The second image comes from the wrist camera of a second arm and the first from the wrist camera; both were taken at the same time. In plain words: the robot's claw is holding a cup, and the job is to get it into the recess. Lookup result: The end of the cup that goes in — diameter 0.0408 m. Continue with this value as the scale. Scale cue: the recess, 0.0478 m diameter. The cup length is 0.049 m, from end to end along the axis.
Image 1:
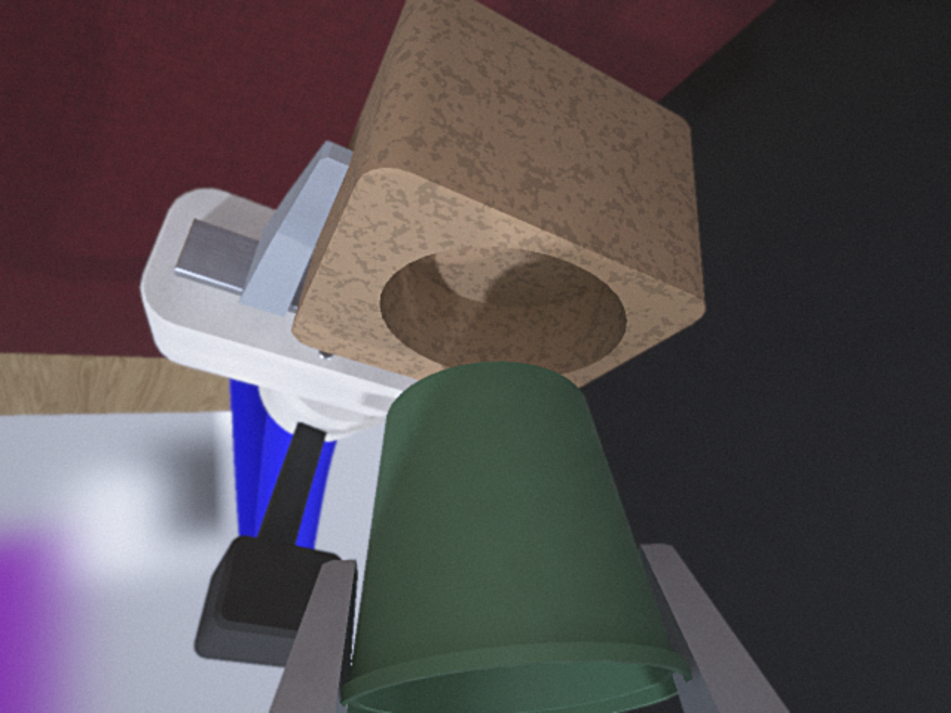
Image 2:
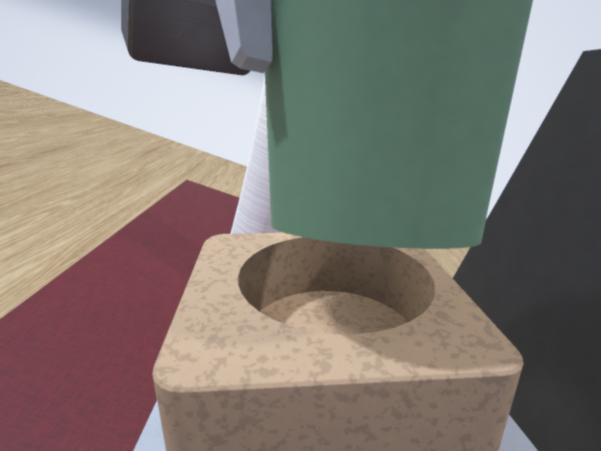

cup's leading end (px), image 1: [487, 424]
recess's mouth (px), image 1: [500, 324]
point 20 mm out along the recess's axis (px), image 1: [491, 419]
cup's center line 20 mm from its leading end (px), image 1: [496, 517]
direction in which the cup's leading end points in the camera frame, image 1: [-0.07, -0.77, 0.63]
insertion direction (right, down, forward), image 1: [0.11, -0.88, 0.46]
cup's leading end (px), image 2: [370, 230]
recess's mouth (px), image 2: [334, 273]
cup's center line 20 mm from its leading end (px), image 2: [378, 131]
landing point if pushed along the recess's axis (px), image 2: [365, 298]
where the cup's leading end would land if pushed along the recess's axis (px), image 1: [494, 354]

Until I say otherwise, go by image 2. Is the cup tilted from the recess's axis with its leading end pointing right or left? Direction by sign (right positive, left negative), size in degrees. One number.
-0.5

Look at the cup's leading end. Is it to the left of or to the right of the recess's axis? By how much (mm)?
7.5 mm right

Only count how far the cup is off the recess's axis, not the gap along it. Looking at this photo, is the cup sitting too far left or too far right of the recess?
It's sitting too far right.

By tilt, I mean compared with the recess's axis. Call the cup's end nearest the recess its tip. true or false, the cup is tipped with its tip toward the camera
true

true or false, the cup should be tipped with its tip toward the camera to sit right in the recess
false

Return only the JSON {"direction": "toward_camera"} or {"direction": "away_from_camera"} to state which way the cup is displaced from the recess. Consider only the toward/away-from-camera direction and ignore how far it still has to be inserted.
{"direction": "toward_camera"}
